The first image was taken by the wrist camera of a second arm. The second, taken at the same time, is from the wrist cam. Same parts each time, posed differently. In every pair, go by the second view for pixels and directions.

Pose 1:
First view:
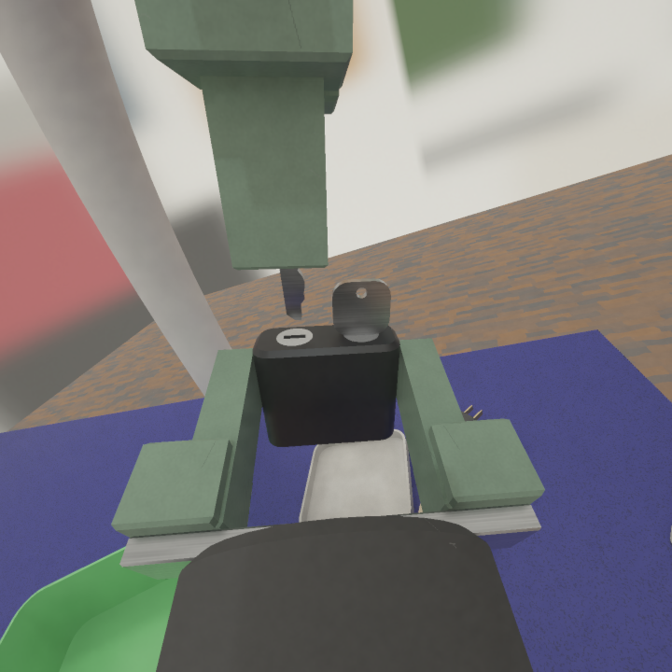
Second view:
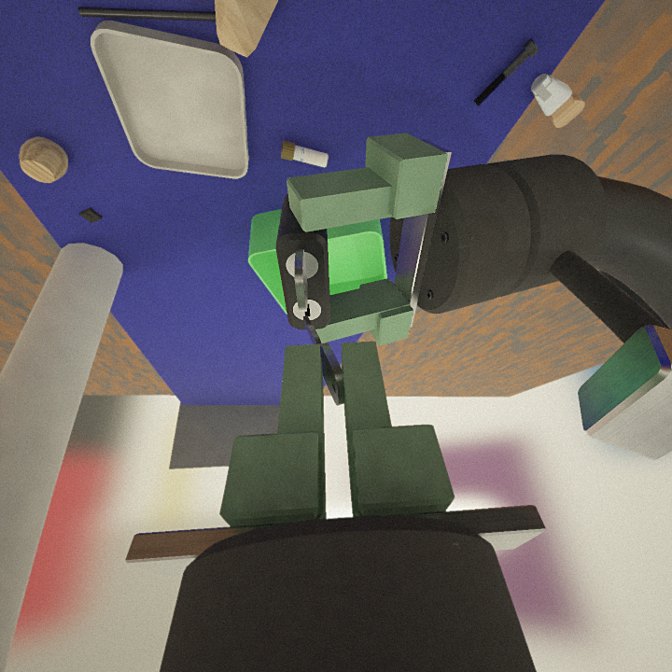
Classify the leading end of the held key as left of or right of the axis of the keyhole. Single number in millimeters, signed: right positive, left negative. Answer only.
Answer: -0.8

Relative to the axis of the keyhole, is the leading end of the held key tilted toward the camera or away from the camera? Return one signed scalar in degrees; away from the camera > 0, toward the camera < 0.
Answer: +2.7

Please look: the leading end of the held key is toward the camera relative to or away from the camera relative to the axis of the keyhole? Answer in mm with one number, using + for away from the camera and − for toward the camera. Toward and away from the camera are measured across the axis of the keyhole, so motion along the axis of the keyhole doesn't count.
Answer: -2.0

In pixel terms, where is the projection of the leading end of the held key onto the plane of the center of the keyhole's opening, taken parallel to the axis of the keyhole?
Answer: (305, 307)

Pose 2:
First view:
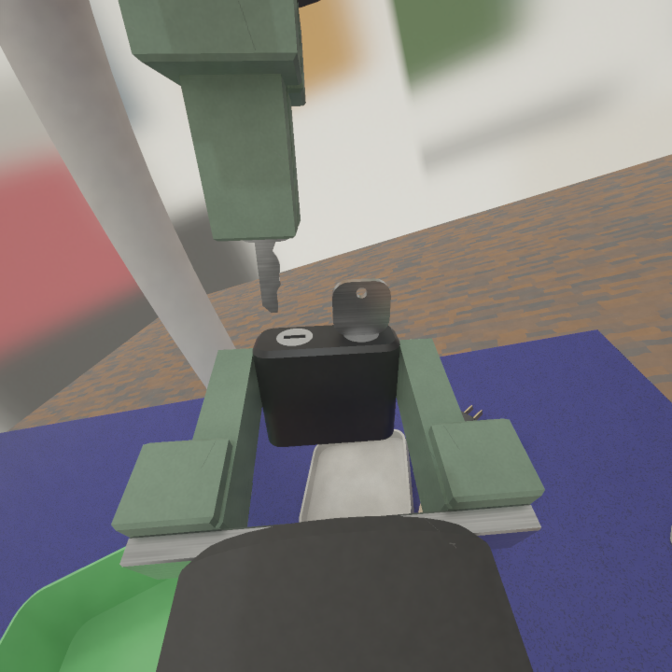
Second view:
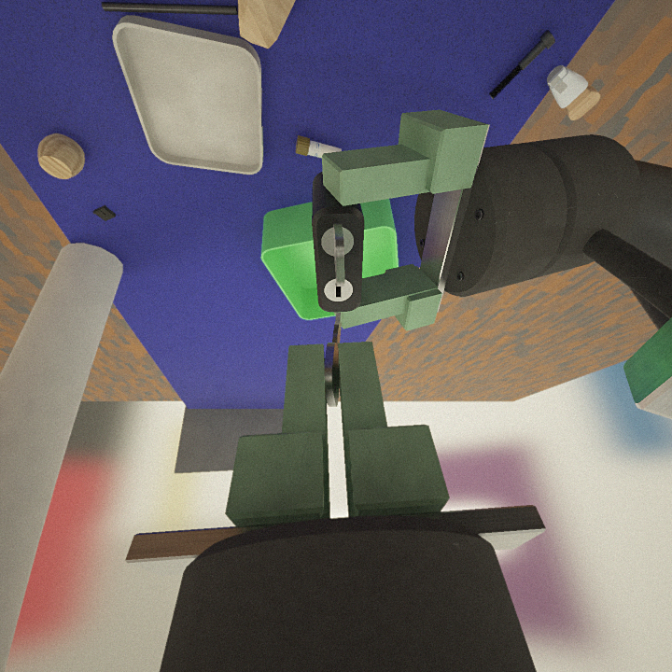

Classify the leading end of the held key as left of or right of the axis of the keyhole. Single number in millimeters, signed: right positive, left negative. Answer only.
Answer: -0.9

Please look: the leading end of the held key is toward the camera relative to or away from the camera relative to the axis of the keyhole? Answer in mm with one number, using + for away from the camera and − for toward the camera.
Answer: +6.4

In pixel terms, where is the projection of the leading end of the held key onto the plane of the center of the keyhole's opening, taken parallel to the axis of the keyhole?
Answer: (337, 300)

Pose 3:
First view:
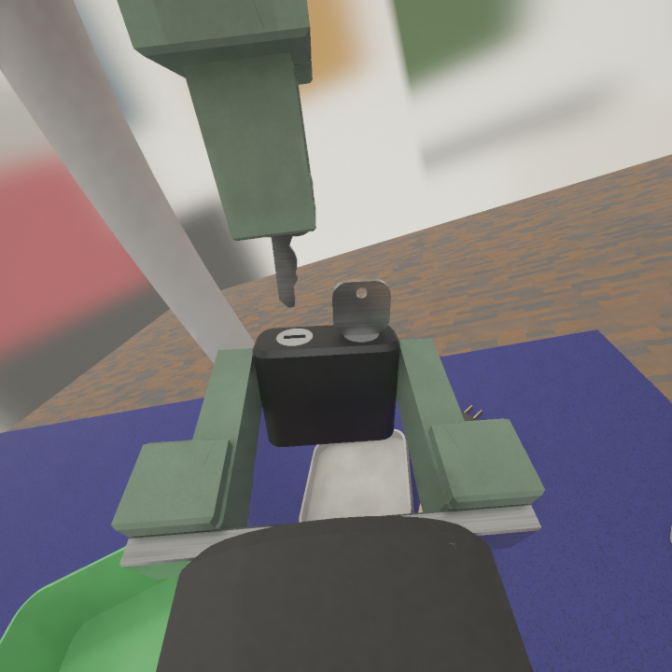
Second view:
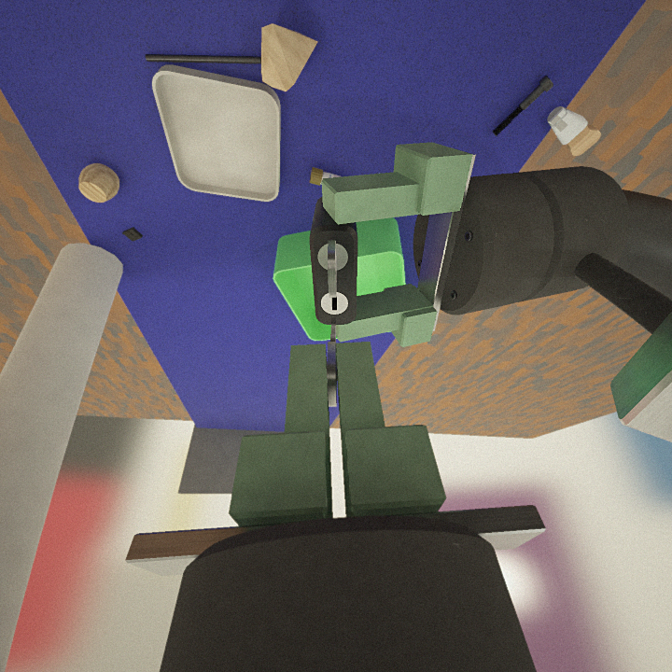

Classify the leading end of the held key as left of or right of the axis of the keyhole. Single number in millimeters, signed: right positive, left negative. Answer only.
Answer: -0.1

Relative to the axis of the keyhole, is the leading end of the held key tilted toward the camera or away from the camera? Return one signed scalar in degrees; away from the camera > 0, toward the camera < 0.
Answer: -0.2

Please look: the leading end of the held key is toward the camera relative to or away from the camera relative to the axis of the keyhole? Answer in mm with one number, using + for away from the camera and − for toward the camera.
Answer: 0.0

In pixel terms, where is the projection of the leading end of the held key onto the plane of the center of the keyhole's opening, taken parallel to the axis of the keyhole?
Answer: (334, 303)

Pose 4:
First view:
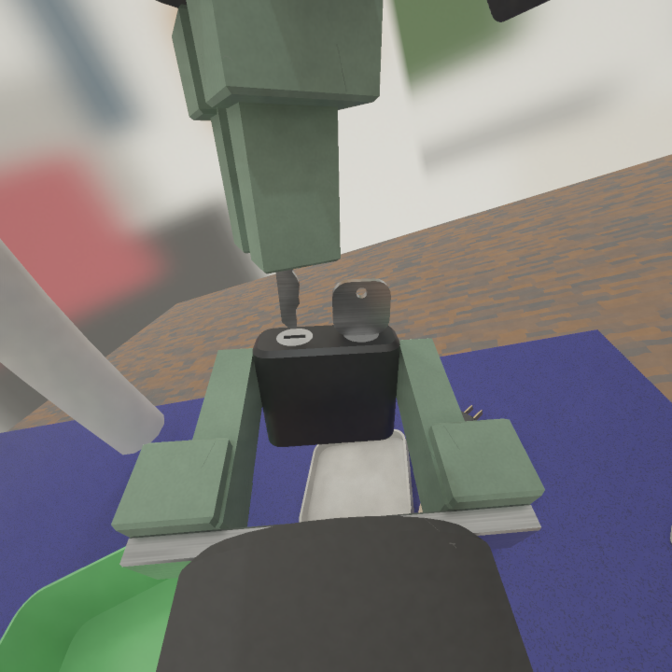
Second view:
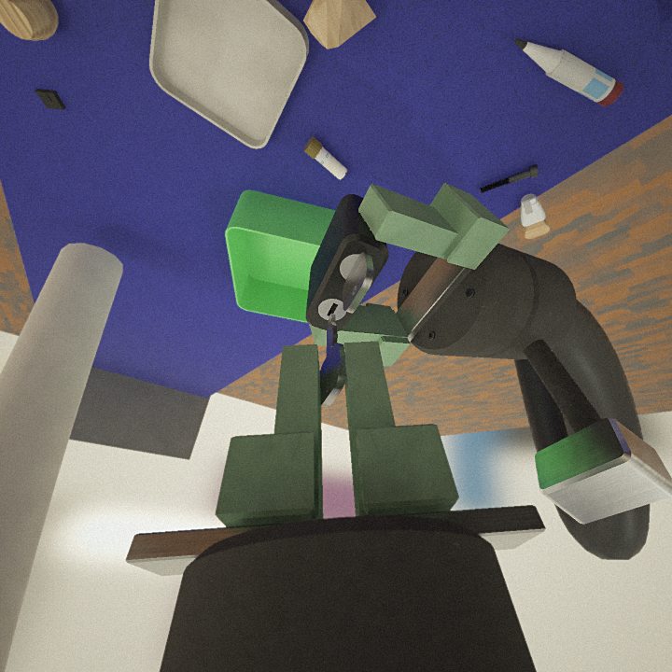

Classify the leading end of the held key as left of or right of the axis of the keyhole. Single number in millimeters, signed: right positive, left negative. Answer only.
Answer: 0.0

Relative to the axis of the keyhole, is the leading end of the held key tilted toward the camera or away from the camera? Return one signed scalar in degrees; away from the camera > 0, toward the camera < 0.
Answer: +0.2

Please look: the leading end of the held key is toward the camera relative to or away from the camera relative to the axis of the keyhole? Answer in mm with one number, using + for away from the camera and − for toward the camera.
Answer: +0.1

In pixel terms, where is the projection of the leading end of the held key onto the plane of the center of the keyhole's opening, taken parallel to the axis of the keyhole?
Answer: (332, 310)

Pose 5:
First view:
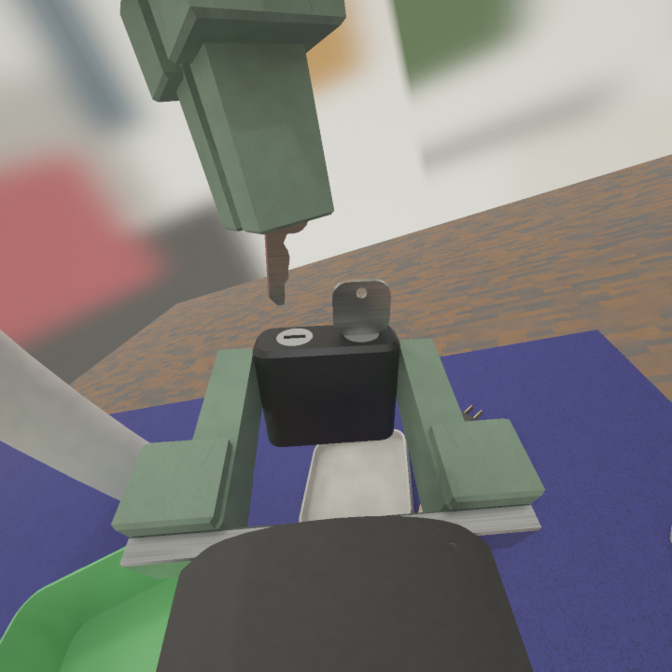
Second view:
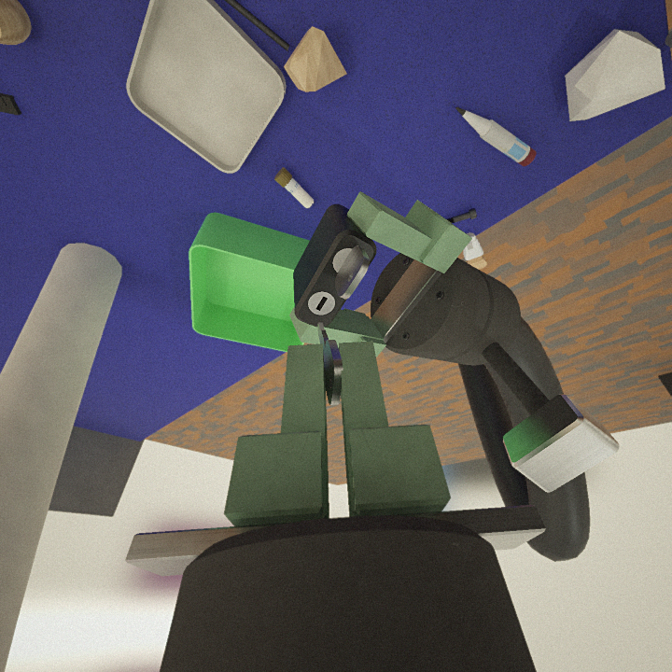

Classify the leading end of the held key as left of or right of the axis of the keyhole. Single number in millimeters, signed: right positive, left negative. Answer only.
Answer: -2.5

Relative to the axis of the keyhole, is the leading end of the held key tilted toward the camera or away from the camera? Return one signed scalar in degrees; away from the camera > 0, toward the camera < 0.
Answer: +3.4

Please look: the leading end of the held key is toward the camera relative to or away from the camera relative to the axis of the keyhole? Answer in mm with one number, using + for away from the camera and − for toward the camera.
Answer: +3.2

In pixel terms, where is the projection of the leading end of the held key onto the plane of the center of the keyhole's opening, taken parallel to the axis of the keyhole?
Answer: (317, 309)
